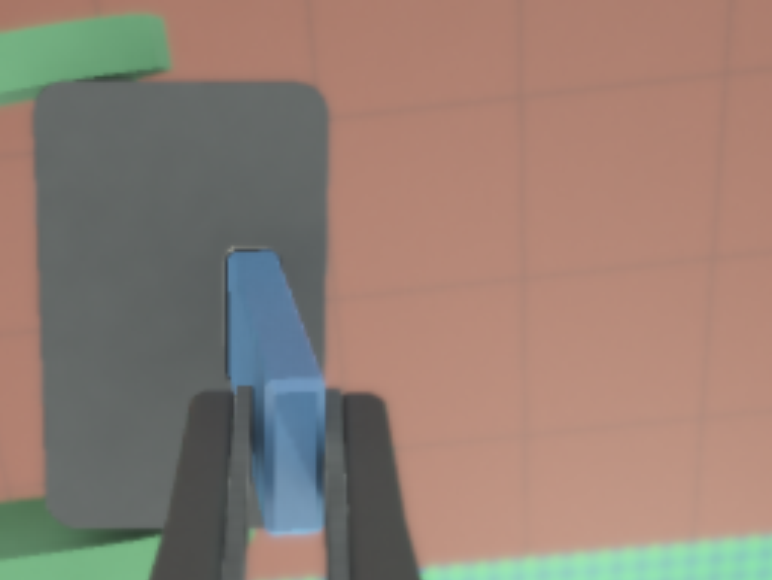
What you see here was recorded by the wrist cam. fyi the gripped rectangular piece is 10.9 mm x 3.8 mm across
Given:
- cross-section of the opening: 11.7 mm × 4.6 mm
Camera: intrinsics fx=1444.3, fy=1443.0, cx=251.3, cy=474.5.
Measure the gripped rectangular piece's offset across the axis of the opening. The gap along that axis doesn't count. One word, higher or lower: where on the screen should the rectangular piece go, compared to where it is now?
lower
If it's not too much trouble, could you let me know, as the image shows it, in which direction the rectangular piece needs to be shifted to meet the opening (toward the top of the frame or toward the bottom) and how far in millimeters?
Toward the bottom of the frame, 2 mm
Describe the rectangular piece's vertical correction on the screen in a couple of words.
Move it down
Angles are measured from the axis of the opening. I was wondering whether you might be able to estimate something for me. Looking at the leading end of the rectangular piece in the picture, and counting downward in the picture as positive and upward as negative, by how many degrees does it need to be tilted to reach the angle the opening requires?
+11.5°
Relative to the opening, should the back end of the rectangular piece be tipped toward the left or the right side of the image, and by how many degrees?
Toward the left side, 6.3 degrees
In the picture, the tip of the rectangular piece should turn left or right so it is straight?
right
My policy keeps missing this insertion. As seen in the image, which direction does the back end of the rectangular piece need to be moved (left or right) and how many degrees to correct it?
Left, 6.3 degrees
